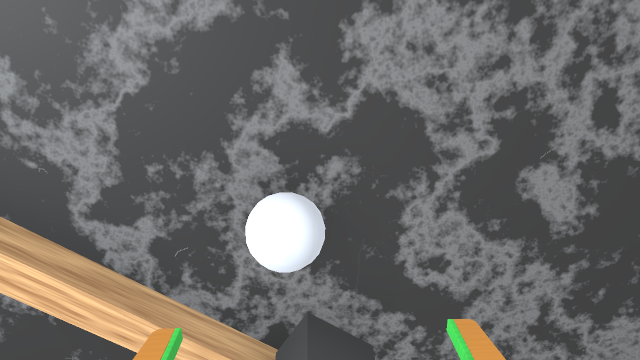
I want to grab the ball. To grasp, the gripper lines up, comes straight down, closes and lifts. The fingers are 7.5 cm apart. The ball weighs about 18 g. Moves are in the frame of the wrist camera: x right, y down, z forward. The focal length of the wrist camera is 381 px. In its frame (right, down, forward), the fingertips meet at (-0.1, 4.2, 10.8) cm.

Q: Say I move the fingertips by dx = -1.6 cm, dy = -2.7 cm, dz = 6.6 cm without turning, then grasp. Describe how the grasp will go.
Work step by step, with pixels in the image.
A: Open fingertips: (198, 216) and (363, 212)
Their height above the table: 2.7 cm
Way in: clear.
The fingers overlap it by 0.8 cm from their tips.
They meet a corner or a slope.
That's too steep for friction to hold.
Answer: It slips out of the fingers as they lift.

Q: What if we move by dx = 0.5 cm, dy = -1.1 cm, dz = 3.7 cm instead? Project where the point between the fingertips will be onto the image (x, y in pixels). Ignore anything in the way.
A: (329, 260)
